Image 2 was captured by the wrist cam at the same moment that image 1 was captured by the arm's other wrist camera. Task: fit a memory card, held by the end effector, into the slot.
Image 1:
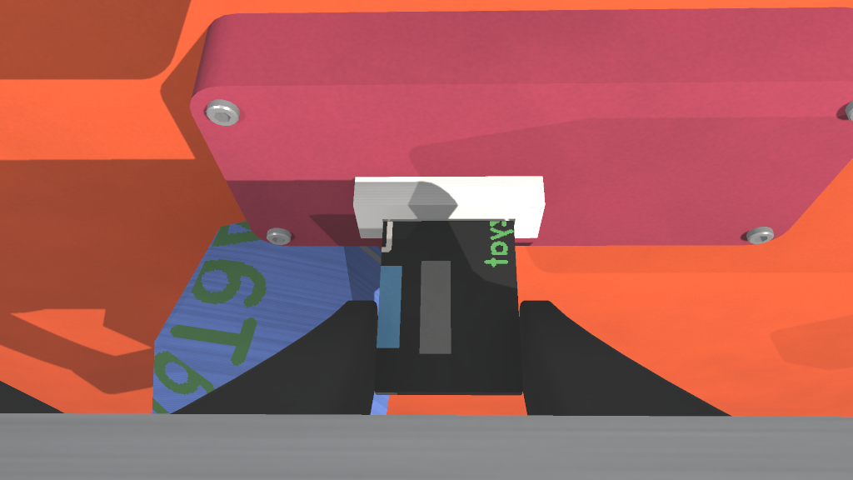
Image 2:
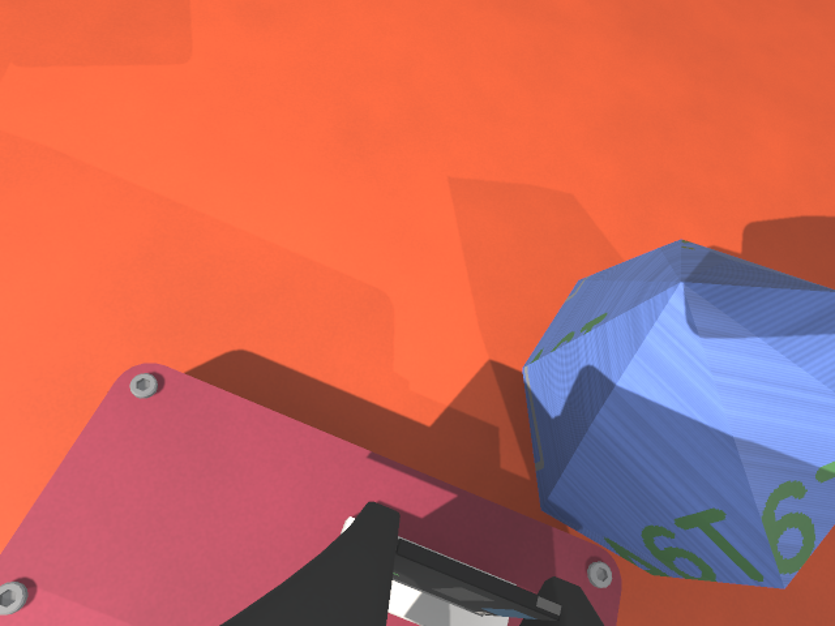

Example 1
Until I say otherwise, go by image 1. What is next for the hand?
It's lined up and straight, so push it straight in.
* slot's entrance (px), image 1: (448, 222)
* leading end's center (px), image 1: (448, 223)
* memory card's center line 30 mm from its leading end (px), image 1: (448, 381)
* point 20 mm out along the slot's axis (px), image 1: (449, 323)
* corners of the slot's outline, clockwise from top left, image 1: (382, 219), (515, 218), (514, 225), (383, 226)
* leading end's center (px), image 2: (424, 584)
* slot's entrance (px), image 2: (423, 584)
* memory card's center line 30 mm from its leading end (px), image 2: (475, 580)
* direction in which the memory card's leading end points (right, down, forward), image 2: [-0.22, 0.43, 0.88]
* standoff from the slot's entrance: 0.2 mm
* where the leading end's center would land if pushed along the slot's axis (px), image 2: (424, 584)
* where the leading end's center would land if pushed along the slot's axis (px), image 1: (448, 222)
